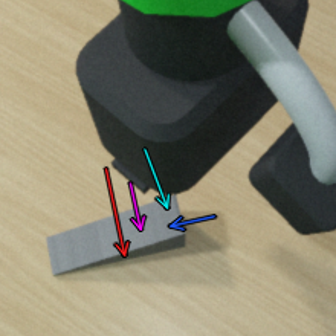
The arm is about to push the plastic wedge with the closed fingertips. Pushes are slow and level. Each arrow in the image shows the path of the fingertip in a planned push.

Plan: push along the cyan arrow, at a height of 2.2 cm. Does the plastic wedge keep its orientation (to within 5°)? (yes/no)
no
